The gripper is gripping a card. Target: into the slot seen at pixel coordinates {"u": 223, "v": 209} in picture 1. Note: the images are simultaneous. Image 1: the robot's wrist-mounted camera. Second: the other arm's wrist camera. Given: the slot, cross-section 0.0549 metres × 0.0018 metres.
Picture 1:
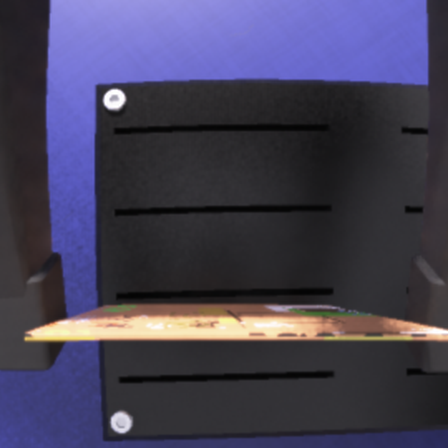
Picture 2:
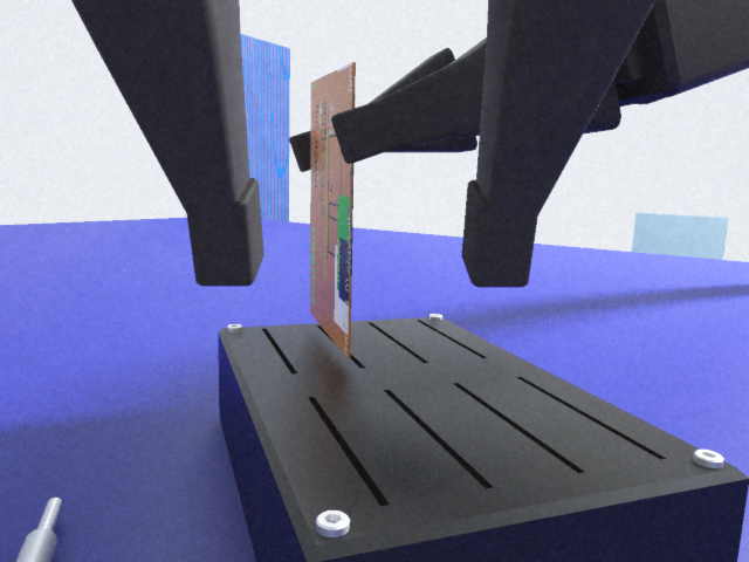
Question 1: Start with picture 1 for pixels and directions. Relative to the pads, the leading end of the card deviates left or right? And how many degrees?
4° left
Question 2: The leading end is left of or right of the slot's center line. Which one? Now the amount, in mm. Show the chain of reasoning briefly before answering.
Leading end at (217, 306), slot at (223, 209)
Gap along the axis ≈ 3.5 mm
Pushed straight in, it lands at (217, 306)
Its miss has a component of 5.5 px left
Scale that way ≈ 4.0 px/mm
Offset = 5.5 / 4.0 = 1.4 mm
Final answer: 1.4 mm left
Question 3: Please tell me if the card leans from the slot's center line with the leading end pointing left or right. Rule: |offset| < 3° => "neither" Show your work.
Leading end at (217, 306)
50 mm back along its center line: (230, 318)
If it were straight, that would be at (219, 312)
The difference has a component of 10.6 px right
At about 5.83 px/mm, that's 10.6 / 5.83 = 1.8 mm
Its rear end leans asin(1.8 / 50) = 2° that way, so its leading end points left
Final answer: neither
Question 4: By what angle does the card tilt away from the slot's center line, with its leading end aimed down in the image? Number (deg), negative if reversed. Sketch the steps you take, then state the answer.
Leading end at (217, 306)
50 mm back along its center line: (230, 318)
If it were straight, that would be at (219, 312)
The difference has a component of 5.6 px down in the image
At about 5.82 px/mm, that's 5.6 / 5.82 = 1.0 mm
Its rear end leans asin(1.0 / 50) = 1° that way, so its leading end points up in the image
Final answer: -1
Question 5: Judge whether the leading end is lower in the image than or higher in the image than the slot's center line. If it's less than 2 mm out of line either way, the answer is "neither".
Lower
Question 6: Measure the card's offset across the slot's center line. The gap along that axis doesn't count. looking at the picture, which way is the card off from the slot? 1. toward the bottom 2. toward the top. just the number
1
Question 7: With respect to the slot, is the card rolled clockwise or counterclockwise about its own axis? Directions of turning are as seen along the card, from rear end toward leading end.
Clockwise
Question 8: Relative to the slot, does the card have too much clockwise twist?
Yes.
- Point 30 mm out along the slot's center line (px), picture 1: (225, 191)
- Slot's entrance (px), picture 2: (394, 340)
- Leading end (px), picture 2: (327, 333)
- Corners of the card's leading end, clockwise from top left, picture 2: (310, 314), (313, 314), (349, 357), (346, 357)
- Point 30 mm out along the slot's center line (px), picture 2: (397, 257)
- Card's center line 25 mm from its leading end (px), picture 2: (328, 262)
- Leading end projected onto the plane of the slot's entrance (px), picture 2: (327, 343)
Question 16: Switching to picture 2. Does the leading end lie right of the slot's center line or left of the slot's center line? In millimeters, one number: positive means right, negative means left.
-23.6
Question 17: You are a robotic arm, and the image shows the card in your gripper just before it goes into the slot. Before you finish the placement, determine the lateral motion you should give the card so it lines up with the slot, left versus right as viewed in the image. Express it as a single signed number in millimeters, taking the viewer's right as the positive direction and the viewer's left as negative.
+23.6 mm
